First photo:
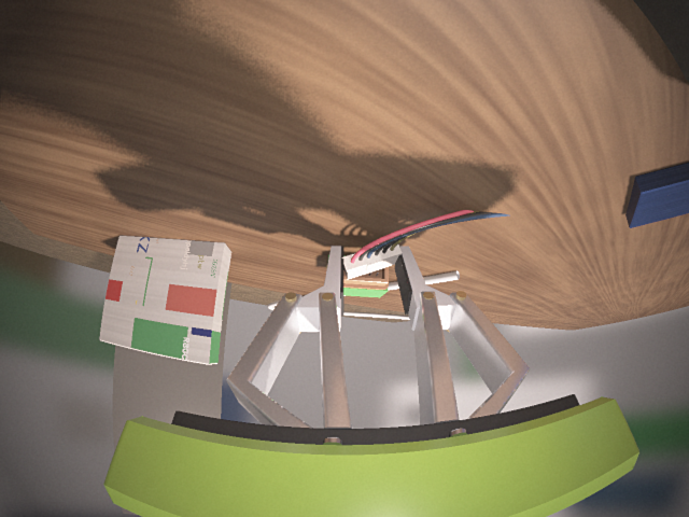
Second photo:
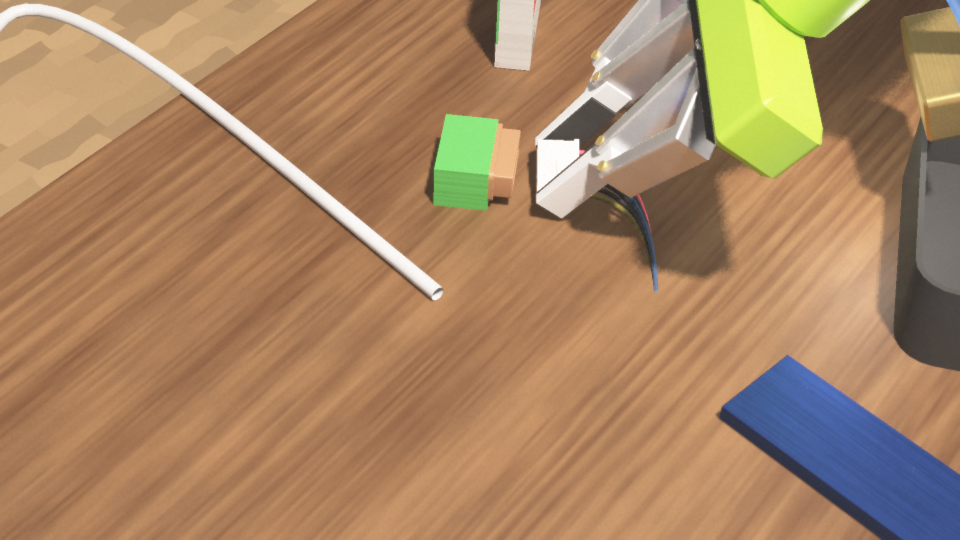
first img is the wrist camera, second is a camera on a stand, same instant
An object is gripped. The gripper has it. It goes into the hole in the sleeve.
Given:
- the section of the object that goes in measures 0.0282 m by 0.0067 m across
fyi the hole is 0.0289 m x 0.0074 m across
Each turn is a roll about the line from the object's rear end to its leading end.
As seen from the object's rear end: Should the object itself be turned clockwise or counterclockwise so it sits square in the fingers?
clockwise

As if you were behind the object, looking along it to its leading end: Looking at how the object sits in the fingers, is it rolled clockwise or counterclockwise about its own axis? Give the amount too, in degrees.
counterclockwise, 18°

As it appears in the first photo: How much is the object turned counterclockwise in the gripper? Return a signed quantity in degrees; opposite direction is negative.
18

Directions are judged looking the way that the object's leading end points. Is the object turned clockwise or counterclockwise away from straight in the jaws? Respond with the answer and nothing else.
counterclockwise
